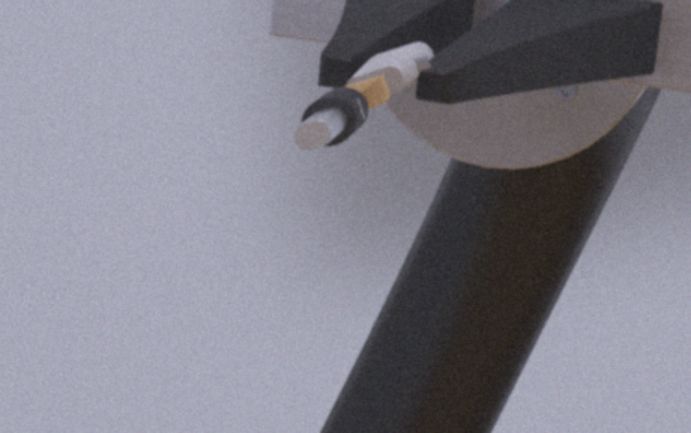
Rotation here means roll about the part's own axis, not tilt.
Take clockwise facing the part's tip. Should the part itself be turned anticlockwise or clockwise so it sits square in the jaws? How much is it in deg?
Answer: 24.3 degrees clockwise
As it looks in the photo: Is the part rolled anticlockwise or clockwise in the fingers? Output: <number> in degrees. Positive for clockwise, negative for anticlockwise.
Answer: -24.3
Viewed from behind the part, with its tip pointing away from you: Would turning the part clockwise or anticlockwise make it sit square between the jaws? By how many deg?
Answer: 24.3 degrees anticlockwise
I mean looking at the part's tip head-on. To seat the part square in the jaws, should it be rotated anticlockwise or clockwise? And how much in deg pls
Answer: 24.3 degrees clockwise
